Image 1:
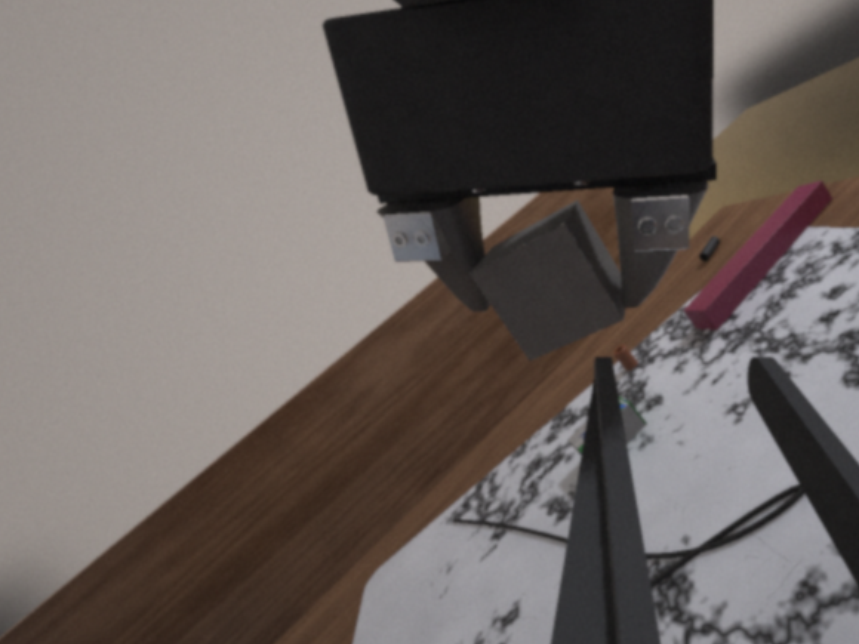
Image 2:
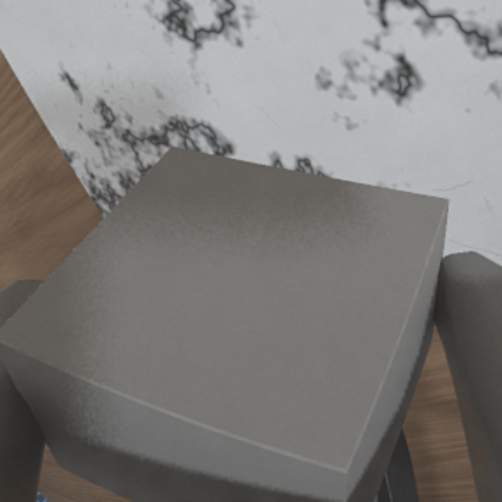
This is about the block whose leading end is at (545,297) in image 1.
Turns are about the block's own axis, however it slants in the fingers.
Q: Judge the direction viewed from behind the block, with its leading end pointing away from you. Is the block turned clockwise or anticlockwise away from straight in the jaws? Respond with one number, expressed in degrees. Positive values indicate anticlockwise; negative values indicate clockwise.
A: -25

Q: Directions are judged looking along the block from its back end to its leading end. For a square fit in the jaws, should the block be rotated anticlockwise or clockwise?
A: anticlockwise

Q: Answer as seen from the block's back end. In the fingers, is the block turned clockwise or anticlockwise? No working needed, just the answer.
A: clockwise

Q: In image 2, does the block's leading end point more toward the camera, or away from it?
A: away
